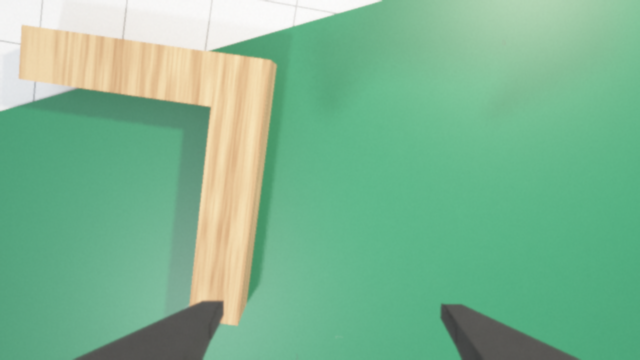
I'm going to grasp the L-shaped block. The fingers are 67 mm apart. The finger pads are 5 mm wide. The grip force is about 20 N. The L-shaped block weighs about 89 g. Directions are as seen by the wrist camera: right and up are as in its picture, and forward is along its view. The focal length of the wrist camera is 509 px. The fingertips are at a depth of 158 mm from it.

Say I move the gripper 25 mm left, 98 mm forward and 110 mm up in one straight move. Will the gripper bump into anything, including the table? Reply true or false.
true
